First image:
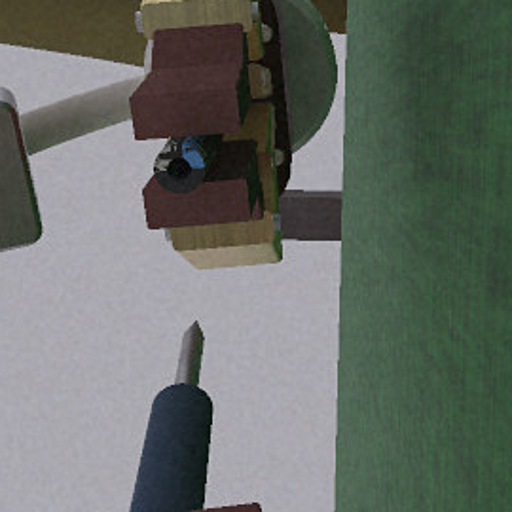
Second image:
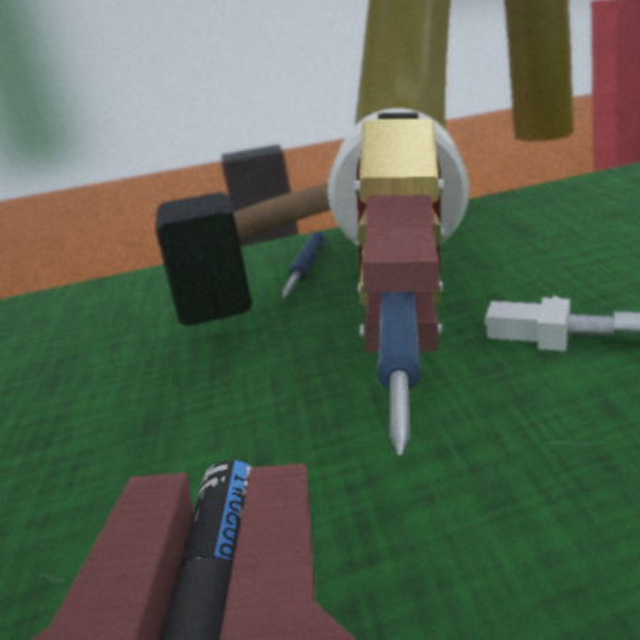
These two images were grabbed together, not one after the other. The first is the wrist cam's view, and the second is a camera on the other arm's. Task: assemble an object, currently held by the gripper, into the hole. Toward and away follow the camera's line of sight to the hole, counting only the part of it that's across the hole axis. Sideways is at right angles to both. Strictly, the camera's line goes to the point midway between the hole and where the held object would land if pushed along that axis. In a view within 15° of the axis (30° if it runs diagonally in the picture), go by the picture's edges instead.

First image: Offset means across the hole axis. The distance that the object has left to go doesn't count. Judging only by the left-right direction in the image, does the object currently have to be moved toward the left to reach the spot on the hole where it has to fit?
Yes
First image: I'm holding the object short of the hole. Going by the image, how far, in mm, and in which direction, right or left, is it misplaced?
13.5 mm, right
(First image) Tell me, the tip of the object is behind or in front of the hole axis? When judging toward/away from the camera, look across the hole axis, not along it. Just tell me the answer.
behind
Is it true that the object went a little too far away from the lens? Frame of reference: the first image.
Yes
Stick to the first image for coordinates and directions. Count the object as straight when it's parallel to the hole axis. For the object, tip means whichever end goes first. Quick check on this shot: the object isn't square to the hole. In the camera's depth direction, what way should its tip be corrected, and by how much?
Away from the camera, 4°
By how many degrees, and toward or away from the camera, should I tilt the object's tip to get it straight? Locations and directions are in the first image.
4 degrees, away from the camera.
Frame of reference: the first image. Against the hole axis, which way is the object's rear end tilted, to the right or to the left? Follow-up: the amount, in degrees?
5° right
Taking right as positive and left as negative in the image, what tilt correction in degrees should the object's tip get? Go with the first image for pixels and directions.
5°
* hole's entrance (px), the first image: (179, 169)
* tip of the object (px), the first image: (196, 321)
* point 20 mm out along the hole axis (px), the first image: (159, 201)
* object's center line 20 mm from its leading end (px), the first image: (186, 385)
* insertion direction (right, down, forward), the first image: [-0.04, -0.23, 0.97]
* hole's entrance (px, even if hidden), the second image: (231, 483)
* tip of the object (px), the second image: (400, 456)
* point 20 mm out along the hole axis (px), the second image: (247, 407)
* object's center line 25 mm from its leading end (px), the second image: (399, 377)
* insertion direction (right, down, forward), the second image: [0.10, 0.33, -0.94]
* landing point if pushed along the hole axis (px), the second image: (401, 469)
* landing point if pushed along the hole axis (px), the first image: (198, 314)
